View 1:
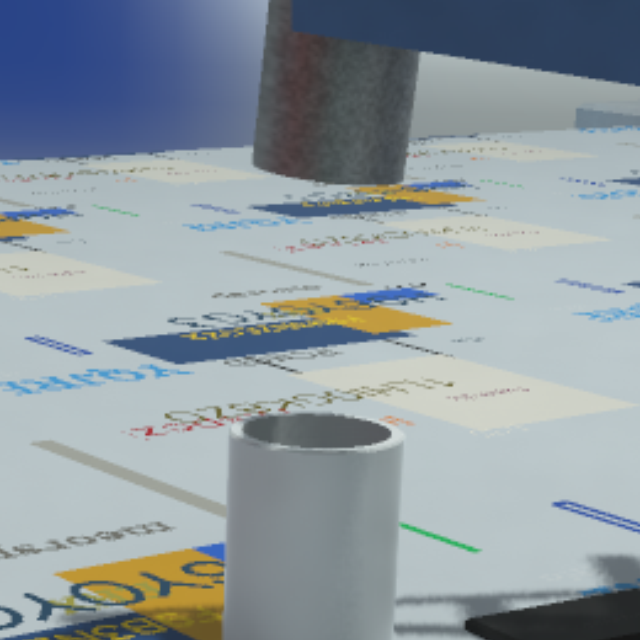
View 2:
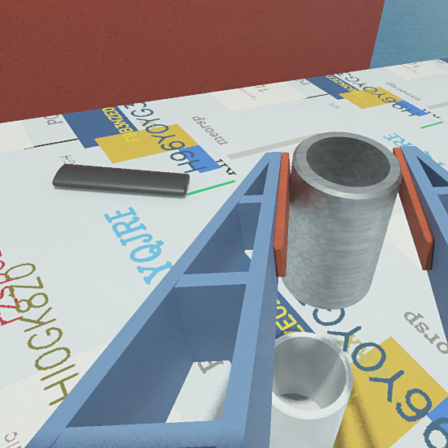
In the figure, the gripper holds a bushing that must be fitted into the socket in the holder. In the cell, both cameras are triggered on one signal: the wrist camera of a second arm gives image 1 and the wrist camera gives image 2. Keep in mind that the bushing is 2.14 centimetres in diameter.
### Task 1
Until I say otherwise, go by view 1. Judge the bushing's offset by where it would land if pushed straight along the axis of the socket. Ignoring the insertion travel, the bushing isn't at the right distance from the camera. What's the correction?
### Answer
Move it farther from the camera.

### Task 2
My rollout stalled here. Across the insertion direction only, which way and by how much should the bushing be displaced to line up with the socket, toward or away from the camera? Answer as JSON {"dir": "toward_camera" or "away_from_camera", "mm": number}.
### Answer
{"dir": "away_from_camera", "mm": 1}

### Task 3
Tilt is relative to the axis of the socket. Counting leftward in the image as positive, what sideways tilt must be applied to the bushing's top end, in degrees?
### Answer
4°

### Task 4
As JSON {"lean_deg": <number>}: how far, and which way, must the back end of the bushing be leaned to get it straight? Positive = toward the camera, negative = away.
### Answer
{"lean_deg": -2}
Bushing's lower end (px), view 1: [327, 171]
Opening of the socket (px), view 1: [316, 430]
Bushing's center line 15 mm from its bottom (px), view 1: [340, 60]
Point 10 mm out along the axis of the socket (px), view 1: [319, 362]
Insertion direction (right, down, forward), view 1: [-0.03, 0.94, 0.35]
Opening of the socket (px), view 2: [306, 371]
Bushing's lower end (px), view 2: [326, 270]
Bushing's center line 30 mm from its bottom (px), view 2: [347, 166]
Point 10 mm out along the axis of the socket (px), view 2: [312, 347]
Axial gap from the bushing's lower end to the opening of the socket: 37 mm
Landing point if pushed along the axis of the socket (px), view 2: [302, 370]
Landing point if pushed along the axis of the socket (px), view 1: [316, 432]
